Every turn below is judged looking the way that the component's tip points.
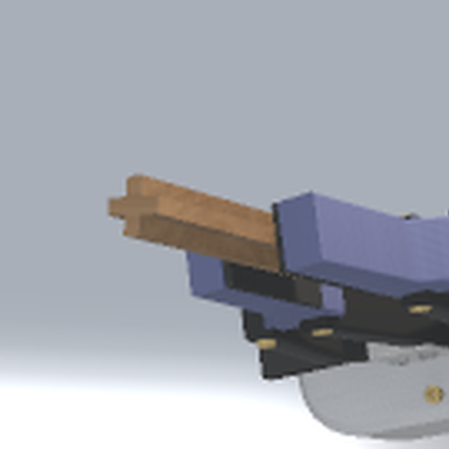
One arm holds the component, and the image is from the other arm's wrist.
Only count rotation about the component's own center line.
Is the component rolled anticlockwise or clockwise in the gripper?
Anticlockwise
